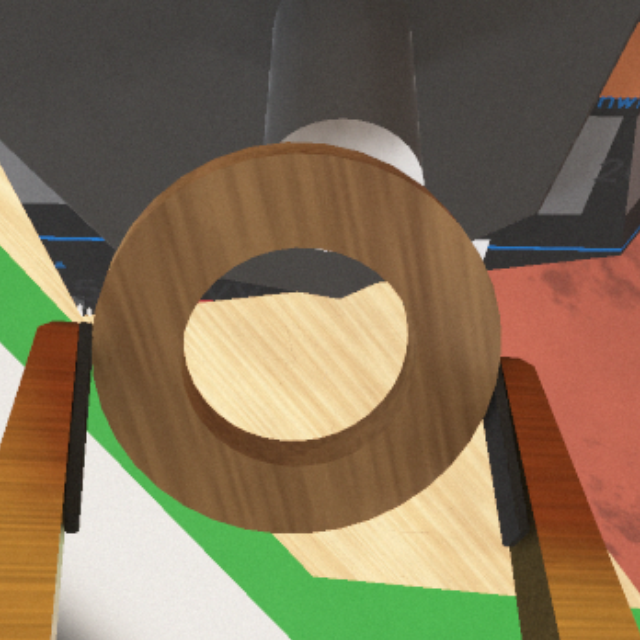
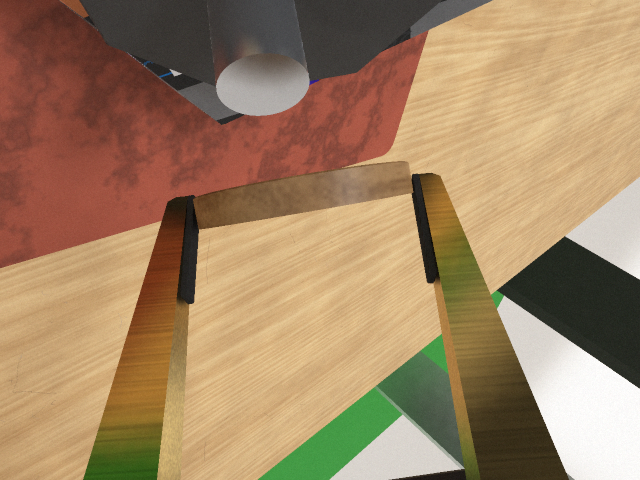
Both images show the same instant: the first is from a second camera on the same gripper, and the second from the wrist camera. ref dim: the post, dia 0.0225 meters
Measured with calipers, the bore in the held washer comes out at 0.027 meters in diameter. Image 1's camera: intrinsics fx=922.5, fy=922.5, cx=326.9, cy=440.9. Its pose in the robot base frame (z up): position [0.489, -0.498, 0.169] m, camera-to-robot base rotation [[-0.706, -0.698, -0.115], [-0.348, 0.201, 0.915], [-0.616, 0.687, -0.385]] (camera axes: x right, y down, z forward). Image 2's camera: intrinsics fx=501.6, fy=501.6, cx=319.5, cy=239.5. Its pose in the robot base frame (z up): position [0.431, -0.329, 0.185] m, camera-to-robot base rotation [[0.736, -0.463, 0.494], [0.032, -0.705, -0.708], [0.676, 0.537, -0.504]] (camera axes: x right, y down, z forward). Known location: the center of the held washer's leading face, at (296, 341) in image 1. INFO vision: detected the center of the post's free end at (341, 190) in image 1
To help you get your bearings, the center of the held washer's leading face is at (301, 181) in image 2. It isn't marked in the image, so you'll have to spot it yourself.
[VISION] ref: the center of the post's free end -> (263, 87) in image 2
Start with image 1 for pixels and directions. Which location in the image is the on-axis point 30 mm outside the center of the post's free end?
(341, 352)
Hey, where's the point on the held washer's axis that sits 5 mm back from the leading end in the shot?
(299, 358)
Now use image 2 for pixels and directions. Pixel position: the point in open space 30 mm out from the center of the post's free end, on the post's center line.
(280, 197)
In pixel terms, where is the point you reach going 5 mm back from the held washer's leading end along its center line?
(305, 203)
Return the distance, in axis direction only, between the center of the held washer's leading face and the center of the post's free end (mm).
27.9 mm
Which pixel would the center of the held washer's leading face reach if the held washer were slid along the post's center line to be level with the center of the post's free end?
(283, 78)
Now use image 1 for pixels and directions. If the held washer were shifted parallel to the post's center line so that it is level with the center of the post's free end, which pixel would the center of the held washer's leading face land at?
(302, 192)
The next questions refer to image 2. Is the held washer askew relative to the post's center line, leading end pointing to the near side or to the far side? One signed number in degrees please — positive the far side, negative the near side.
-25.7
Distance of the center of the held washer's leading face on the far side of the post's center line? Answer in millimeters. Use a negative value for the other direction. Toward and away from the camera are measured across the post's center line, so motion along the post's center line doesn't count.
-1.9
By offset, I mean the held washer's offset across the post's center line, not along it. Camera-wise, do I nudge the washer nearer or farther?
farther
